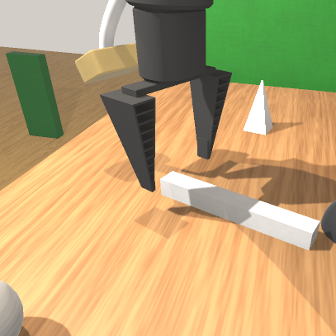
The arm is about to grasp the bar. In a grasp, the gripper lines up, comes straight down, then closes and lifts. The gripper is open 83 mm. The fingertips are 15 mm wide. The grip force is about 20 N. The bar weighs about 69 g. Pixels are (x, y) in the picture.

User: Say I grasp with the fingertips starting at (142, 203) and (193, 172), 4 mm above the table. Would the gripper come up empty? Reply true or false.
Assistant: false
